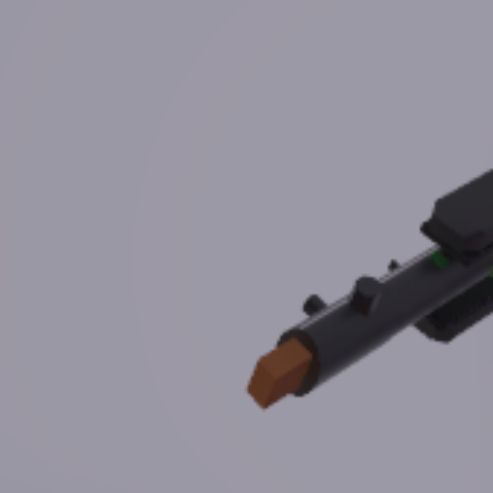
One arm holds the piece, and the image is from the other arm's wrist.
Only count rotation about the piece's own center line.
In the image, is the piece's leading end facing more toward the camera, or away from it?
toward
